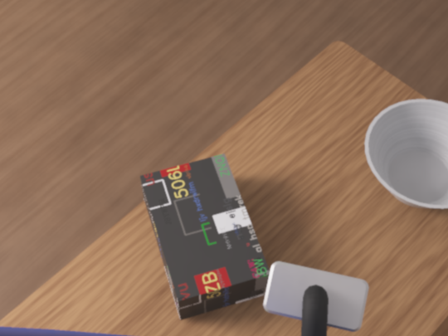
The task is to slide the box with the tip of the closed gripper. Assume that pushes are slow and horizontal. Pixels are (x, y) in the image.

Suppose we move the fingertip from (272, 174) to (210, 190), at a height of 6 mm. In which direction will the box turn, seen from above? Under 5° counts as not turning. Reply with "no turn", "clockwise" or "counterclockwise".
counterclockwise
